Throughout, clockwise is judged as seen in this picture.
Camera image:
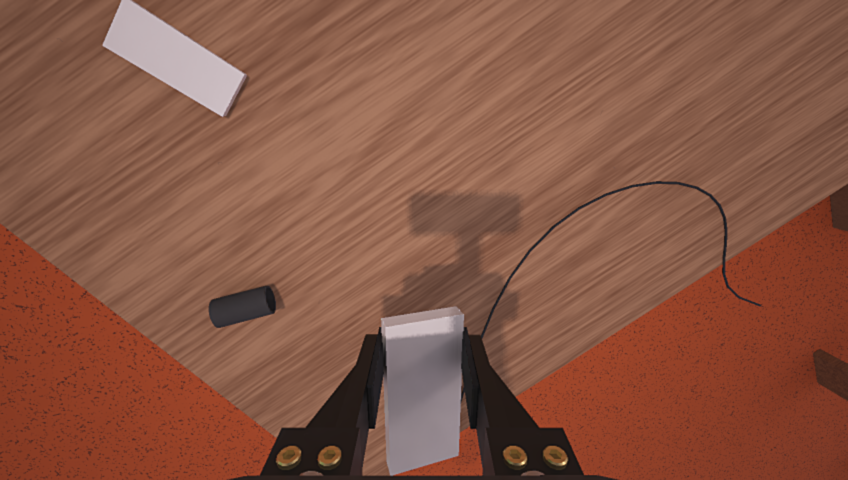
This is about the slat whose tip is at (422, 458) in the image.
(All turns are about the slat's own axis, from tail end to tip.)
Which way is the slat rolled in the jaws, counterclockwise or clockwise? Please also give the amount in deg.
counterclockwise, 18 degrees
